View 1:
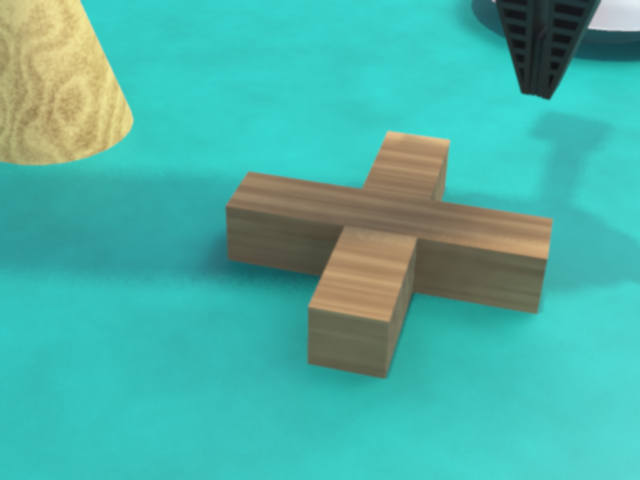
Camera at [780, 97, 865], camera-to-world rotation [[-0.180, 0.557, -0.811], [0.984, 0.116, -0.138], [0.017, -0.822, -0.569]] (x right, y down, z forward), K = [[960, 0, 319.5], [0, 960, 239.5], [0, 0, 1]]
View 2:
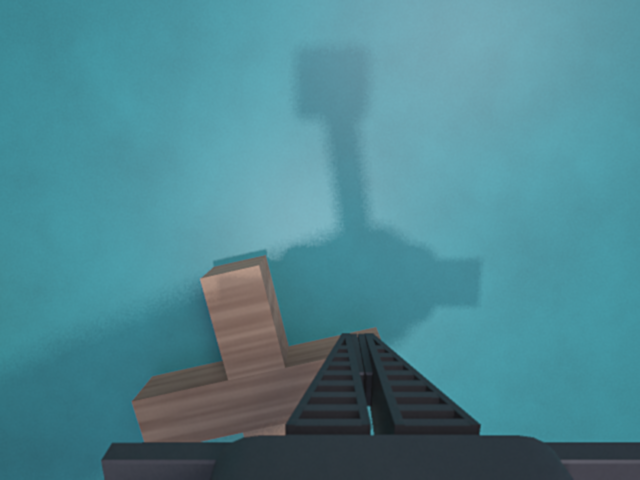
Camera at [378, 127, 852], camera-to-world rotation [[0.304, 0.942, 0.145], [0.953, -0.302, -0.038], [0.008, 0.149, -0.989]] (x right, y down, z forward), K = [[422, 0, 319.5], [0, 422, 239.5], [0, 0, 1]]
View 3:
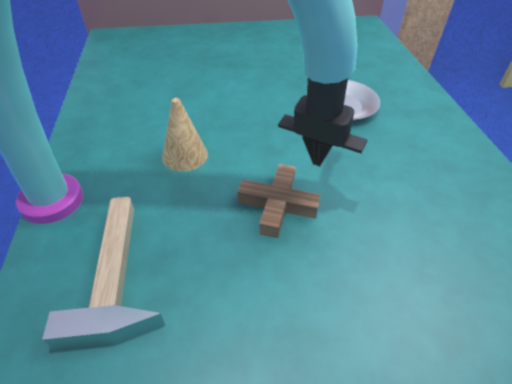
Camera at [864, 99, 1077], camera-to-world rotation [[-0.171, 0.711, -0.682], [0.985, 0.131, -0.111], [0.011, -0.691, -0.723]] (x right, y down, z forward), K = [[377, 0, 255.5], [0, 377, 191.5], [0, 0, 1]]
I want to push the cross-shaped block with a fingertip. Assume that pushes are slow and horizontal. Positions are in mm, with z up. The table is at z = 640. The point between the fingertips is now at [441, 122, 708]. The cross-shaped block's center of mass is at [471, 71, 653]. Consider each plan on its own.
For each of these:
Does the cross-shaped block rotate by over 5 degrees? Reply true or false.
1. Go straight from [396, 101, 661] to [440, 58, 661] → true
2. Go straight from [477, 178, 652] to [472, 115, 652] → false
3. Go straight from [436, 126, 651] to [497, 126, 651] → true
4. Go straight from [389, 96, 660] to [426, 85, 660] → false
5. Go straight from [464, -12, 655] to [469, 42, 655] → false
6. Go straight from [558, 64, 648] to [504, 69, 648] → false
